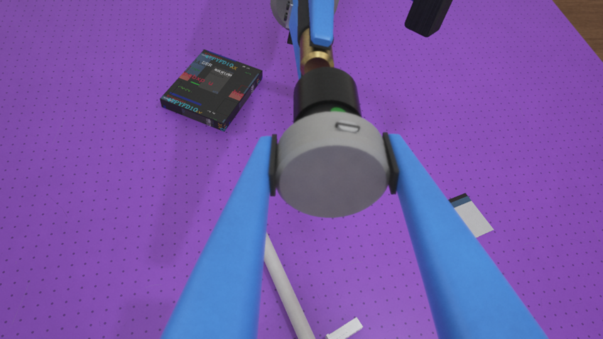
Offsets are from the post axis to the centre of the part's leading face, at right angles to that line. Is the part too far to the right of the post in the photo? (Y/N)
Y

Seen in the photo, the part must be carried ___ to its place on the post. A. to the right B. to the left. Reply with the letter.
B

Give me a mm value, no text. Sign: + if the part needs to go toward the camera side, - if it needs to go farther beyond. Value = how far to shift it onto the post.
-2

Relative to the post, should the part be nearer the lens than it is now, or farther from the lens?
Farther

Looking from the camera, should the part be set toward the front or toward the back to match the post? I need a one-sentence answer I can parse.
It should be set toward the back.

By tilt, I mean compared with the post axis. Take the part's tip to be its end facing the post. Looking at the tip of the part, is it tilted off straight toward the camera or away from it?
Toward

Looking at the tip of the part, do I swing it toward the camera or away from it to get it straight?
Away

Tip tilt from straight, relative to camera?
3° toward the camera.
